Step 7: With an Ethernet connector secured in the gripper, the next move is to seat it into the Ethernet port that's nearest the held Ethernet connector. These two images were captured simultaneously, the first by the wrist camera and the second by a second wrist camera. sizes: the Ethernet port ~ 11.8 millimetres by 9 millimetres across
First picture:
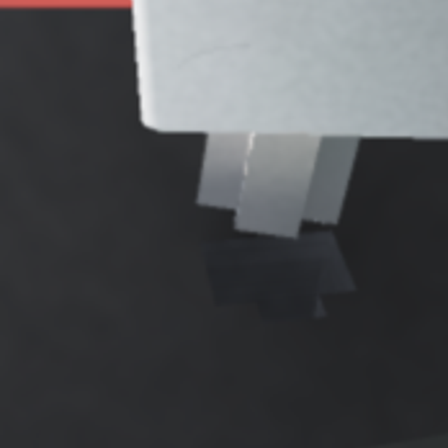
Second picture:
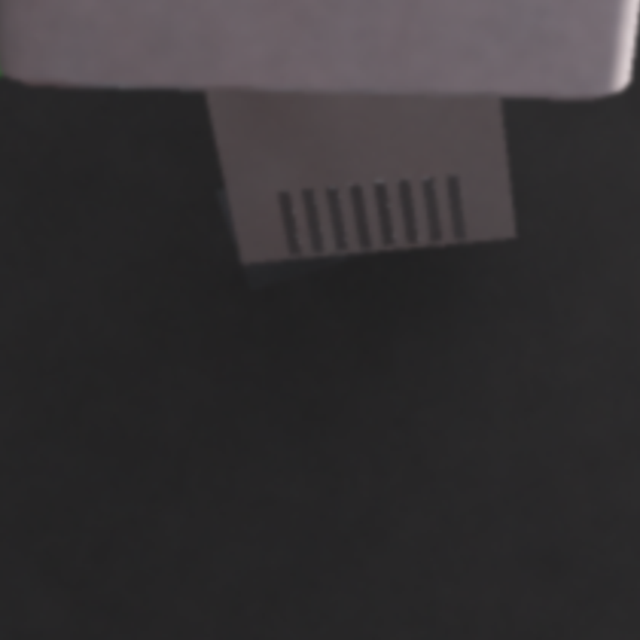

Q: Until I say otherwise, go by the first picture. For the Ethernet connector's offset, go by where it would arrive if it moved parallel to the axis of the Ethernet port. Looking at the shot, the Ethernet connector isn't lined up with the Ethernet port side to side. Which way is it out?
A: Left
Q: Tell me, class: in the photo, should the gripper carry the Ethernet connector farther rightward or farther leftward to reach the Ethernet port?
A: It should carry it farther rightward.
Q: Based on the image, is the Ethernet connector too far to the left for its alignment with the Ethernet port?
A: Yes
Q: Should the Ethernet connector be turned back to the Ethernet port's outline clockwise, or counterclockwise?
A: counterclockwise
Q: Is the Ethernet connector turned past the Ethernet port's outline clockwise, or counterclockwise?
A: clockwise
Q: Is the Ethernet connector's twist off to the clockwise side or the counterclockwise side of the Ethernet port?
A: clockwise
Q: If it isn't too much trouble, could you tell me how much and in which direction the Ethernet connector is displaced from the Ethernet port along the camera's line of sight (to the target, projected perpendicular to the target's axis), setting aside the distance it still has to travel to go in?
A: 4.3 mm away from the camera
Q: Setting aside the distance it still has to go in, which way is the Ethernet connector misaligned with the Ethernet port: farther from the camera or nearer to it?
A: Farther
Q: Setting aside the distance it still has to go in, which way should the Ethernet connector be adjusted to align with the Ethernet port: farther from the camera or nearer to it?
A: Nearer
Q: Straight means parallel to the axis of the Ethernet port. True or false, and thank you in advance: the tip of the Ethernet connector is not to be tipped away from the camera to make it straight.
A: True
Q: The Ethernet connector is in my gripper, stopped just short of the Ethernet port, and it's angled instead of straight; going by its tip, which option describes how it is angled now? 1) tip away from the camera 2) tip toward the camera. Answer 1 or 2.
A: 1
